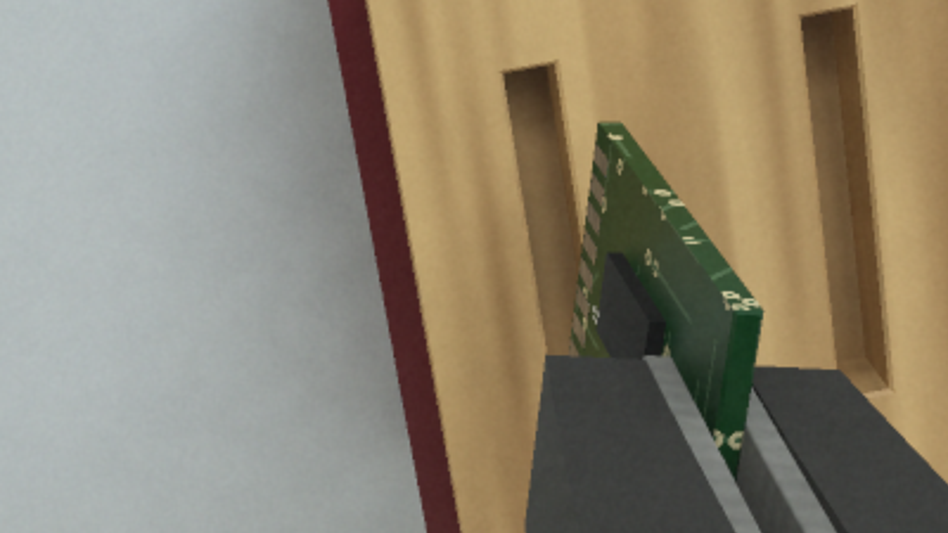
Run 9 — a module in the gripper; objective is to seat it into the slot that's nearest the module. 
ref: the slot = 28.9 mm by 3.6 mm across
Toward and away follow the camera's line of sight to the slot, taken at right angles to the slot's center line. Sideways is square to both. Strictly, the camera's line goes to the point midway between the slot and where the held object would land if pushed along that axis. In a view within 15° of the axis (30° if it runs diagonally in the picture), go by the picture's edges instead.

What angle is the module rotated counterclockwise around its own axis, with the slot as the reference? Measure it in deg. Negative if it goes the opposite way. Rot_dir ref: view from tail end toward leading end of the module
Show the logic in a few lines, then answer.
Across its leading end, its midline runs from (573,309) to (596,310)
Matched to the slot, that would run from (573,312) to (596,307)
So it's rolled about 15° clockwise
Final answer: -15
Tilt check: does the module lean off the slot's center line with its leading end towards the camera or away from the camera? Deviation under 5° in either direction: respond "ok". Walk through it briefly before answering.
If it were straight, the module would be seen about 25° from end-on
It's seen about 26° from end-on
Its tail end leans 26 - 25 = 1° away from the camera, so its leading end points towards the camera
Final answer: ok
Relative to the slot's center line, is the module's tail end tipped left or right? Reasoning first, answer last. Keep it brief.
Leading end at (584,310)
10 mm back along its center line: (618,372)
If it were straight, that would be at (611,371)
The difference has a component of 6.1 px right
At about 15.94 px/mm, that's 6.1 / 15.94 = 0.4 mm
Its tail end leans asin(0.4 / 10) = 2° that way, so its leading end points left
Final answer: Right
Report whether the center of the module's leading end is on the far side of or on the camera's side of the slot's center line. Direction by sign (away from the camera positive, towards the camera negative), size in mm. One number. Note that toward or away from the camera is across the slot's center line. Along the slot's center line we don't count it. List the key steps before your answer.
Leading end at (584,310), slot at (559,264)
Gap along the axis ≈ 5.9 mm
Pushed straight in, it lands at (570,278)
Its miss has a component of 17.3 px away from the camera
Scale that way ≈ 13.06 px/mm
Offset = 17.3 / 13.06 = 1.3 mm
Final answer: +1.3
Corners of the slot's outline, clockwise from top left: (503,74), (555,64), (611,441), (562,450)
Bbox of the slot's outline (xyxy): [503, 64, 611, 450]
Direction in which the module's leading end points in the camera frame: [-0.08, -0.34, 0.94]
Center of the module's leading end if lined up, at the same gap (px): (572,295)
